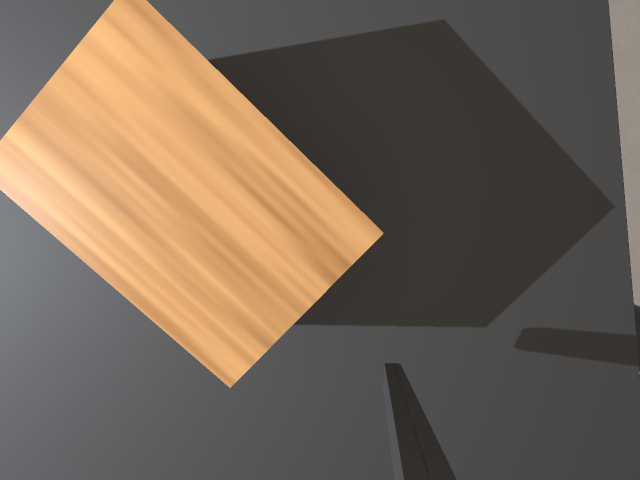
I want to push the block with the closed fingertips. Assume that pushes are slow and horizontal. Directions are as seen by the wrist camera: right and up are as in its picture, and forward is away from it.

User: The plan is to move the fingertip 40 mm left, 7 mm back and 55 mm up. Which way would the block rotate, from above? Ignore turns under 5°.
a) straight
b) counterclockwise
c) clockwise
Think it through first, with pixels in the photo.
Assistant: The push goes from (390, 372) to (266, 202).
In the photo, it goes mostly up.
The center of mass is at (212, 200). Projected to the push's height, it's at (205, 200).
The push's line passes right of the center of mass.
Pushing up, right of the center of mass, turns it counterclockwise.
Answer: b
